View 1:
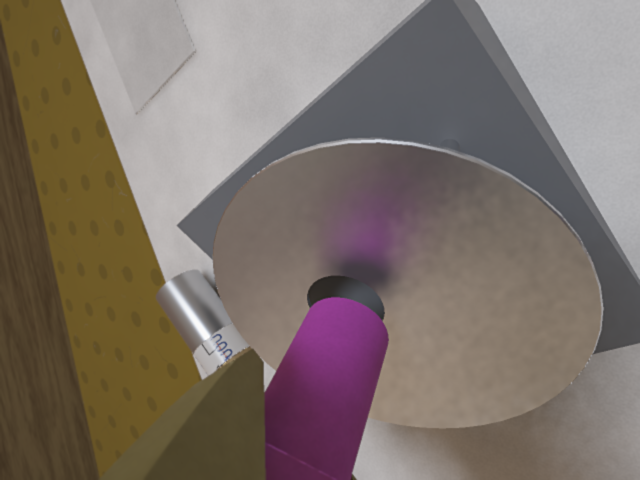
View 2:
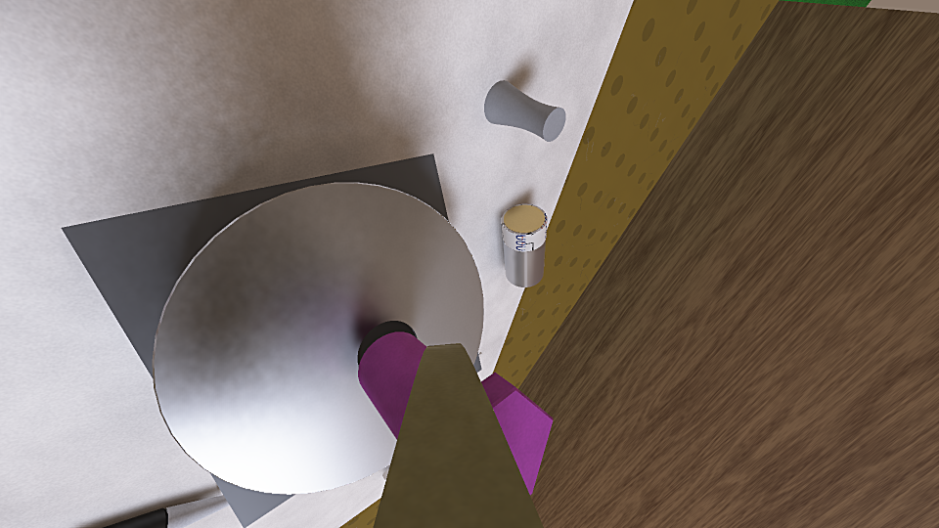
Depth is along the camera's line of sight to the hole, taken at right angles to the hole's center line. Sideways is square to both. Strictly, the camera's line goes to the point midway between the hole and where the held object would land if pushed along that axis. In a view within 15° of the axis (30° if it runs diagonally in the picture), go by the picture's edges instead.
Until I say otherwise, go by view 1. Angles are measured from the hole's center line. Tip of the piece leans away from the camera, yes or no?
Yes
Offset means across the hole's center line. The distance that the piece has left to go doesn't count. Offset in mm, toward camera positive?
1.9 mm
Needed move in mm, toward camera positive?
-1.9 mm
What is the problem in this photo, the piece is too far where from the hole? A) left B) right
B
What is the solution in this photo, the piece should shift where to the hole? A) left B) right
A
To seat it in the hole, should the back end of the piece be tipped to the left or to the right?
right
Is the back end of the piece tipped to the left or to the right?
left
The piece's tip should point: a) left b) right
a
